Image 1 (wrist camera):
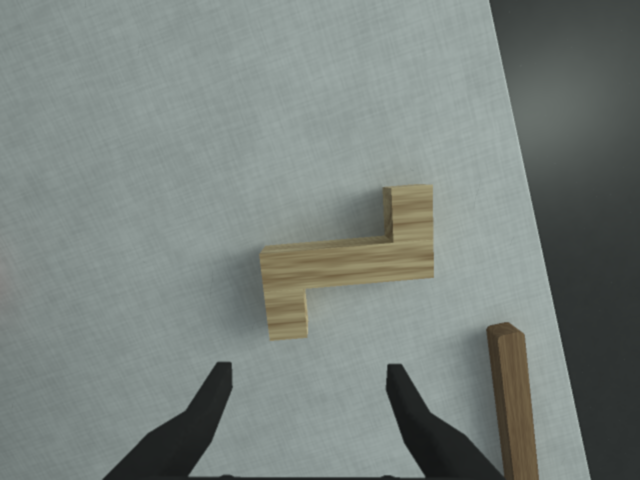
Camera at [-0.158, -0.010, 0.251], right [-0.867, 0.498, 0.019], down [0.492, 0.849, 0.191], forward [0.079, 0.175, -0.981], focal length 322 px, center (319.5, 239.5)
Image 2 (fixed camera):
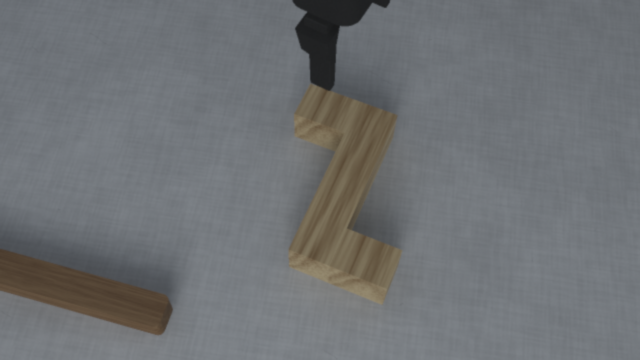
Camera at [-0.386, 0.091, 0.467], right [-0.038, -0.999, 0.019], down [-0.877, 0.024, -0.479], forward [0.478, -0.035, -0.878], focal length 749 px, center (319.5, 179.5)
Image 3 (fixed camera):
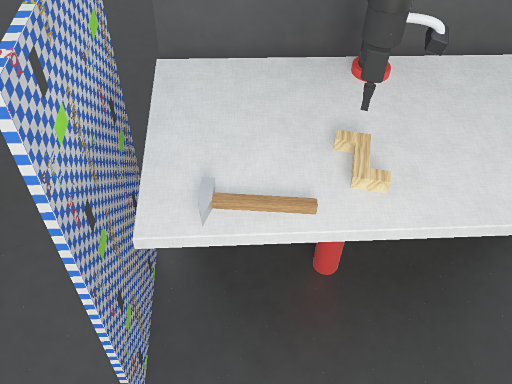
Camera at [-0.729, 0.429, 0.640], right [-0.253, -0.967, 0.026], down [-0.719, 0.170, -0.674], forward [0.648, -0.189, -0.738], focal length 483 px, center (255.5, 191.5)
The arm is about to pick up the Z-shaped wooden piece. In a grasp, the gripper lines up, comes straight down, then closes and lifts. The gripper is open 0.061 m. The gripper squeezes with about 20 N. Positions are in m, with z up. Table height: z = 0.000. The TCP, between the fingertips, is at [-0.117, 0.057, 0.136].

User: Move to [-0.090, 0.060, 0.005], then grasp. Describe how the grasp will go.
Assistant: It's held firmly, and lifts cleanly.

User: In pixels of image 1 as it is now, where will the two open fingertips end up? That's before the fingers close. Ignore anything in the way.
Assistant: [246, 295] and [322, 297]

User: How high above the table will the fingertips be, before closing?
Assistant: 0.005 m

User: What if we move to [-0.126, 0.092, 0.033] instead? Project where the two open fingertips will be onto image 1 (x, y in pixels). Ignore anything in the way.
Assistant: [303, 322] and [387, 323]

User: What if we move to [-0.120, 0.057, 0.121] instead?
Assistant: [245, 352] and [384, 354]
